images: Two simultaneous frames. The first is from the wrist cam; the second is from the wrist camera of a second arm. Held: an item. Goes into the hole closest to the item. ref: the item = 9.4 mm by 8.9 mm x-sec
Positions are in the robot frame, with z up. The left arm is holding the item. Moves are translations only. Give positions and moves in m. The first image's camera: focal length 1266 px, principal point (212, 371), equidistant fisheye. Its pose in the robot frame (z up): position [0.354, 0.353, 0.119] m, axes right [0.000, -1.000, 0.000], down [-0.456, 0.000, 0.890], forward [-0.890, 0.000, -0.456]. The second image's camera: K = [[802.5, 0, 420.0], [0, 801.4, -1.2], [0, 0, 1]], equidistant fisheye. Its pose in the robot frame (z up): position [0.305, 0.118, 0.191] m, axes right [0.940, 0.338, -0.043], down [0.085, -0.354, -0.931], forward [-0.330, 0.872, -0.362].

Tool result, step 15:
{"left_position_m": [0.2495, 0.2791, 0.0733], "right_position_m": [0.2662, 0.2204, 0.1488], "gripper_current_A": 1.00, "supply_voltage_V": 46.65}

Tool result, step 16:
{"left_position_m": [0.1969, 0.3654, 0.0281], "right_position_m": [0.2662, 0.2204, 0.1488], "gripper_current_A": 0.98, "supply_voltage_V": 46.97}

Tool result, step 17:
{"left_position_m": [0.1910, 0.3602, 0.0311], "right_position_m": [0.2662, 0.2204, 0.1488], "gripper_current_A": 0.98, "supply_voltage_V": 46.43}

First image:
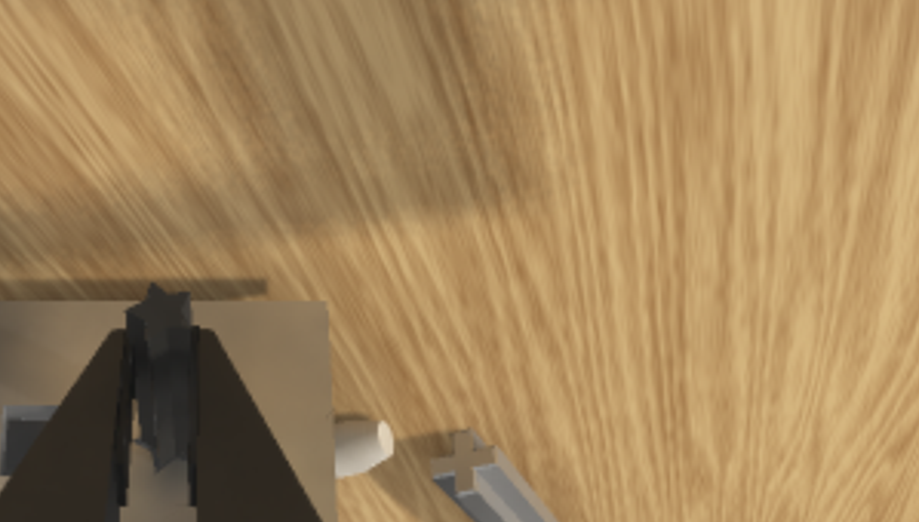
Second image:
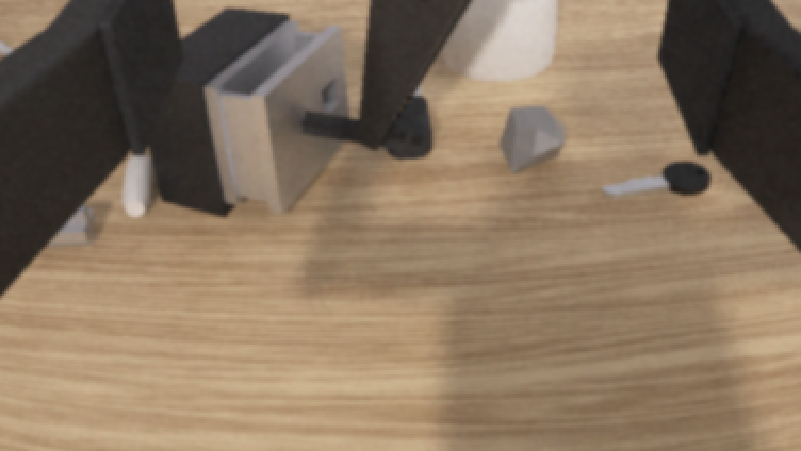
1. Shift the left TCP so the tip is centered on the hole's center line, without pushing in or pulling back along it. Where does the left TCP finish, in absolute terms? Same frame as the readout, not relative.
[0.1910, 0.3606, 0.0311]
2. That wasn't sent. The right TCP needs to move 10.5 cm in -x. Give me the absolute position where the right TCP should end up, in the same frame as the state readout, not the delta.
[0.1612, 0.2204, 0.1488]
